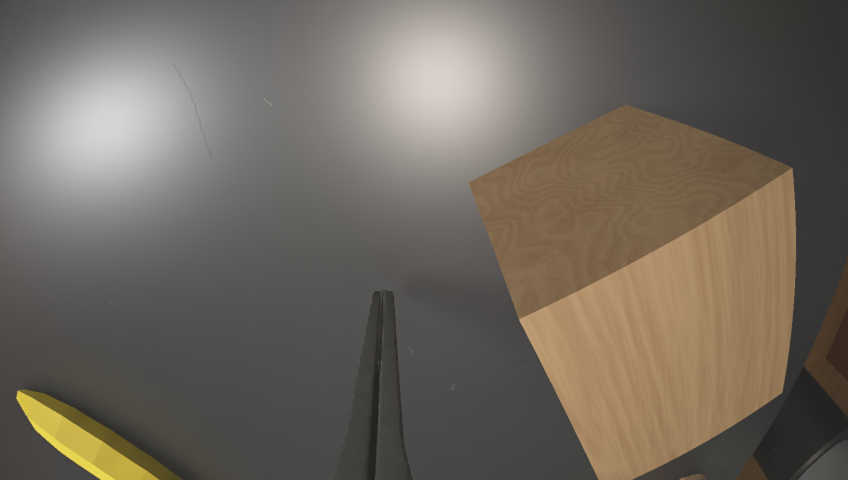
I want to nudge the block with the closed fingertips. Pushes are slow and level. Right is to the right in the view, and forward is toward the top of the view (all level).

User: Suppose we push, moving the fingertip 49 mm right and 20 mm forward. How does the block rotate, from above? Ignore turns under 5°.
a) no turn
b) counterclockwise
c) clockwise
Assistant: c
